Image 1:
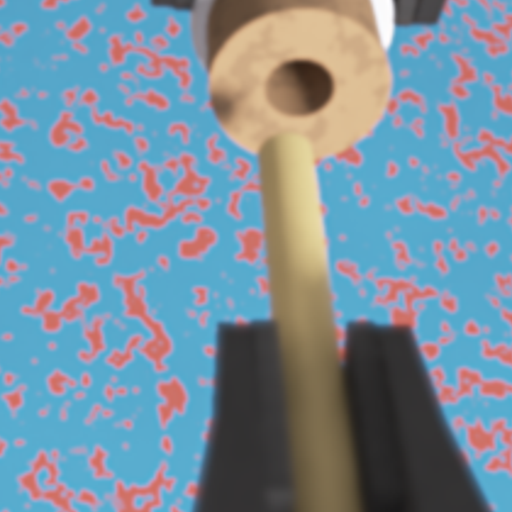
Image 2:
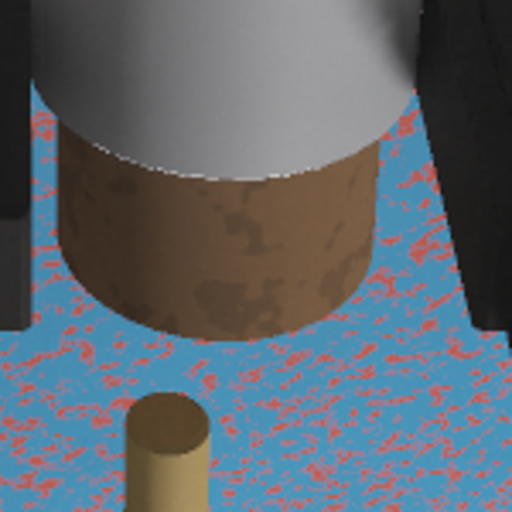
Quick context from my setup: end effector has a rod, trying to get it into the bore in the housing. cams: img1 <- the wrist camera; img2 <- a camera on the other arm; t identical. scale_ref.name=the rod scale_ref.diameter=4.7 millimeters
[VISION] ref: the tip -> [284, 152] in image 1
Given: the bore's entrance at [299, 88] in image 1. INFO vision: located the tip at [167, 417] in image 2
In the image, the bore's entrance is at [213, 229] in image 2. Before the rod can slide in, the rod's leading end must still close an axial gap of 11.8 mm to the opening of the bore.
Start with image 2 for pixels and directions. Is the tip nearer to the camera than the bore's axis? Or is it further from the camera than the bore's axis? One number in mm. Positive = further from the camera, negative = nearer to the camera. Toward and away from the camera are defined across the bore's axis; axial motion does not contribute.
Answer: -1.3
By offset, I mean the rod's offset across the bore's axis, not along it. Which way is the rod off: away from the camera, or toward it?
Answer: toward
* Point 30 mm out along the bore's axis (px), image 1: [328, 307]
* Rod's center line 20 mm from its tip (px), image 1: [301, 311]
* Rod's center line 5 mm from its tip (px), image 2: [166, 487]
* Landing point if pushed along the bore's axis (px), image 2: [171, 243]
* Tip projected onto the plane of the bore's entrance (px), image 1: [276, 76]
